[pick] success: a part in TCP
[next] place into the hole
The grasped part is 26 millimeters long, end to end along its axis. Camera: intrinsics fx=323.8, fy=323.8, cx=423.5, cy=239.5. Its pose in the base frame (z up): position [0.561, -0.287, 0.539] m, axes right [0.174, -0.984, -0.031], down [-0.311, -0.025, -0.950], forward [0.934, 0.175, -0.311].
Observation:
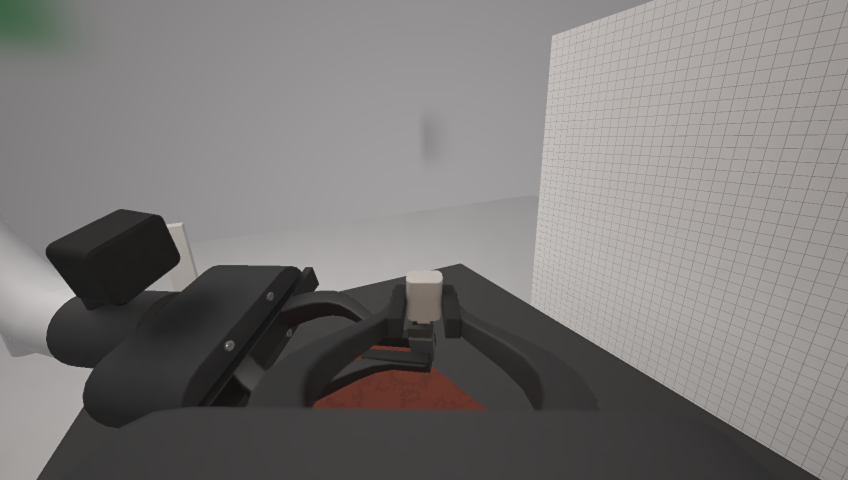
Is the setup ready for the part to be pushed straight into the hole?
Not yet. Swing the part's rear end 5° left, pivoting on its tip. Roll it 8° clockwise, as seen from its rear end. Move the part 1.8 mm left and 1.1 mm farther from the camera. Then slide it straight in.
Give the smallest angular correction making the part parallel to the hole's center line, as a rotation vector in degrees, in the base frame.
[-4, -3, -1]
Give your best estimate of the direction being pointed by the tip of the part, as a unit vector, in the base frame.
[0.21, 0.07, -0.97]
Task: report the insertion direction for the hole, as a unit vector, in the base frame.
[0.26, 0.00, -0.97]
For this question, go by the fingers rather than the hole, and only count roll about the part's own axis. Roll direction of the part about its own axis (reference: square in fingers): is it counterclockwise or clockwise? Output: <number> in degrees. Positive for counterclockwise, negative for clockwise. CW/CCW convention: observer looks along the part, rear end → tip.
1
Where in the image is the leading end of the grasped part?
(423, 322)
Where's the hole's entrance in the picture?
(419, 323)
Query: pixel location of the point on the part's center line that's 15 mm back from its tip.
(424, 296)
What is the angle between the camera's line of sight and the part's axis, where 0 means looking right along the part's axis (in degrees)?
45
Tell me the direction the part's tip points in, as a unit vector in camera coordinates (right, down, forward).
[-0.01, 0.86, 0.51]
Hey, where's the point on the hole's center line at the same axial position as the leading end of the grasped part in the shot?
(419, 321)
